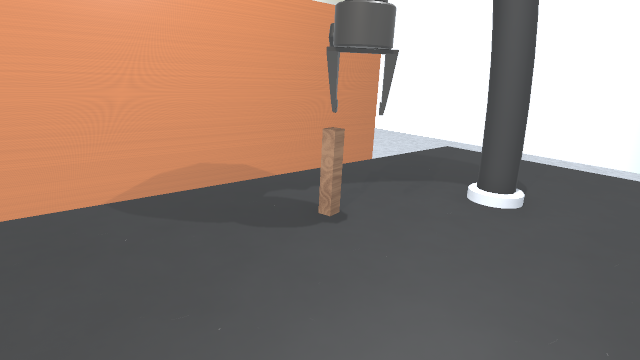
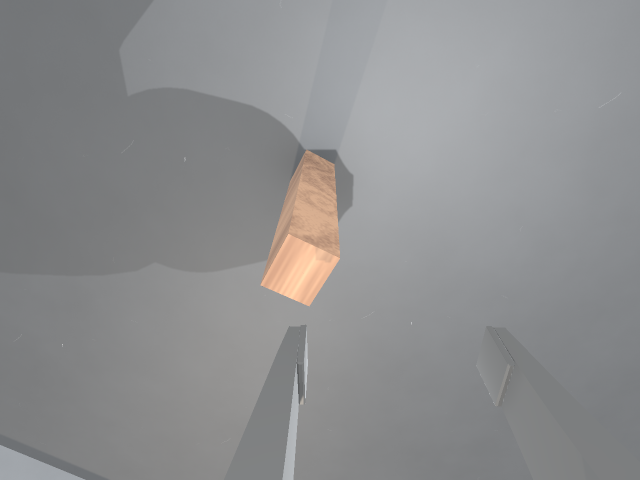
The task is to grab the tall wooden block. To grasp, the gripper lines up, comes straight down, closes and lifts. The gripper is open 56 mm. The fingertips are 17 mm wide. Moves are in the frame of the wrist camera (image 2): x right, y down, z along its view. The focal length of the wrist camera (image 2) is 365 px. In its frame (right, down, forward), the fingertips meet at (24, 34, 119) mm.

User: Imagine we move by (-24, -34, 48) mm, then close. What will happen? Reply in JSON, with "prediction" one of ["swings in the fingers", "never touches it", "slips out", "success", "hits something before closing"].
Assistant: {"prediction": "success"}
